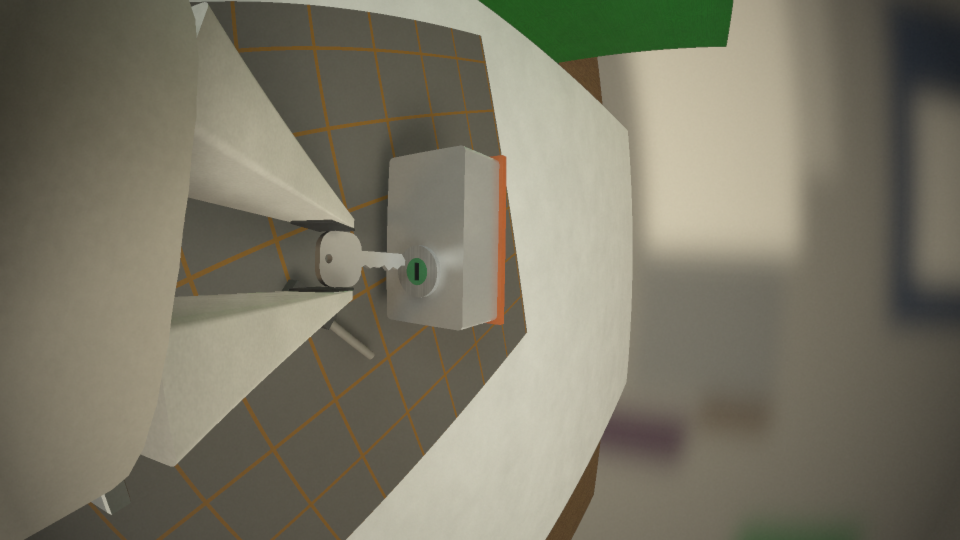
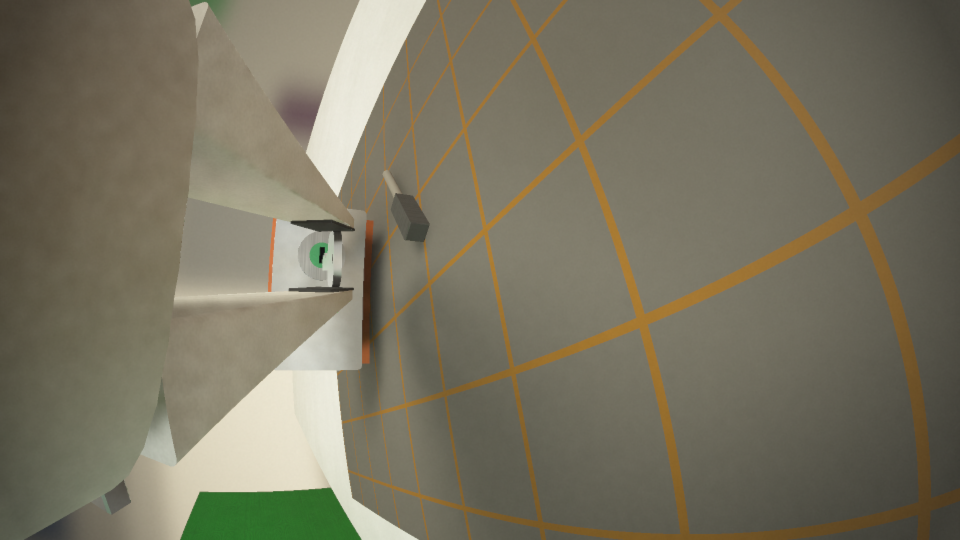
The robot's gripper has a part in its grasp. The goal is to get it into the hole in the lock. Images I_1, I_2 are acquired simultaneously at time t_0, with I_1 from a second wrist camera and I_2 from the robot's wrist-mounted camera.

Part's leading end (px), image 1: [403, 262]
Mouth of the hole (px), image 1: [416, 271]
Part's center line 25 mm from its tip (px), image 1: [369, 261]
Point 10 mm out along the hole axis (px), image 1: [404, 272]
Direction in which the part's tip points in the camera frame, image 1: [0.48, 0.02, 0.87]
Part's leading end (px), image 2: [324, 262]
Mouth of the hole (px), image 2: [321, 255]
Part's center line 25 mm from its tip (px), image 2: [329, 260]
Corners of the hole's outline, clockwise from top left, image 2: [319, 246], [325, 247], [324, 263], [318, 263]
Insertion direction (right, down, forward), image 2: [-0.52, 0.07, 0.85]
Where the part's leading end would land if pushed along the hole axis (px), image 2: [321, 263]
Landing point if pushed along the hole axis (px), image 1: [416, 262]
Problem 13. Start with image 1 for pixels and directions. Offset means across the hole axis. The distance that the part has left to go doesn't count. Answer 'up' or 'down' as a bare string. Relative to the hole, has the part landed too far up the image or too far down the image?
up
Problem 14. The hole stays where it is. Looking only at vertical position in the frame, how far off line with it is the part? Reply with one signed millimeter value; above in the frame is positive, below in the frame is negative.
+5.0 mm
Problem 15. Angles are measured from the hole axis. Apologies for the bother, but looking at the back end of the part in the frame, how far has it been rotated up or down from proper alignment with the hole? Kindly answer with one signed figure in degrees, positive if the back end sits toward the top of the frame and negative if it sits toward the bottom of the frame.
+3.2°
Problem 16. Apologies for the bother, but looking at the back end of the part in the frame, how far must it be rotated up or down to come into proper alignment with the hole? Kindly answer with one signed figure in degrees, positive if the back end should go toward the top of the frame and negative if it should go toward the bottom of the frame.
-3.2°
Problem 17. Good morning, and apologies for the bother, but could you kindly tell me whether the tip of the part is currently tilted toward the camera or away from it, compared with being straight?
Away
